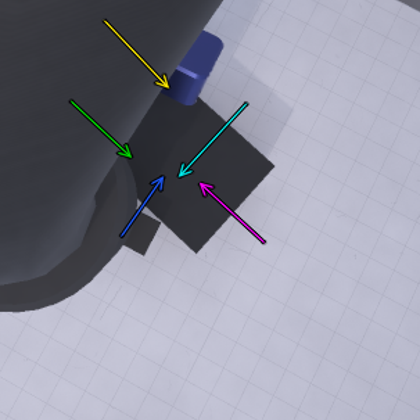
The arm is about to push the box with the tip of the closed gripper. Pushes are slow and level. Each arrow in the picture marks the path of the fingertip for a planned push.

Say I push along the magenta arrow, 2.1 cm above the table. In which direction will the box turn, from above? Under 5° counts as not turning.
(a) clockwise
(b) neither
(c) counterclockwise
b
